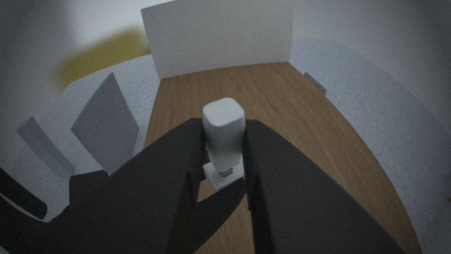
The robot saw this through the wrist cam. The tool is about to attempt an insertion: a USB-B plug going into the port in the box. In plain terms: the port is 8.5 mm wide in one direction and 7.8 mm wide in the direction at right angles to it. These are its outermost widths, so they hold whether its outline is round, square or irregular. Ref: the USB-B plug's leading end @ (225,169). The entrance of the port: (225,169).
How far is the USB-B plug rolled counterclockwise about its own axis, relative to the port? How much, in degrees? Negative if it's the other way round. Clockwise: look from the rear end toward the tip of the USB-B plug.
1

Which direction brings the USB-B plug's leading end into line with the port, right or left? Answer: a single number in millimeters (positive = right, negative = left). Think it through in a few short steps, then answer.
Tip at (225,169), port at (225,169)
Gap along the axis ≈ 2.6 mm
Pushed straight in, it lands at (225,170)
Its miss has a component of 0.1 px left
Scale that way ≈ 1.71 px/mm
Offset = 0.1 / 1.71 = 0.1 mm
Answer: 0.1

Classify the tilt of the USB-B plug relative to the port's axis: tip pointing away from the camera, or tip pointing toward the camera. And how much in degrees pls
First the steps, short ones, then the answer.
Tip at (225,169)
30 mm back along its center line: (224,137)
If it were straight, that would be at (225,139)
The difference has a component of 1.5 px away from the camera
At about 1.95 px/mm, that's 1.5 / 1.95 = 0.8 mm
Its rear end leans asin(0.8 / 30) = 2° that way, so its tip points toward the camera
Answer: Toward, 2°

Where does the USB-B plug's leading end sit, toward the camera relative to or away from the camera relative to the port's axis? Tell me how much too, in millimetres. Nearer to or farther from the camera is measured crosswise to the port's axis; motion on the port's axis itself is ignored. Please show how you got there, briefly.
Tip at (225,169), port at (225,169)
Gap along the axis ≈ 2.6 mm
Pushed straight in, it lands at (225,170)
Its miss has a component of 1.4 px toward the camera
Scale that way ≈ 1.55 px/mm
Offset = 1.4 / 1.55 = 0.9 mm
Answer: Toward, 0.9 mm
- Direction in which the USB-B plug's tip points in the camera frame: [0.01, 0.65, 0.76]
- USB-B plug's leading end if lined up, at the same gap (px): (225,167)
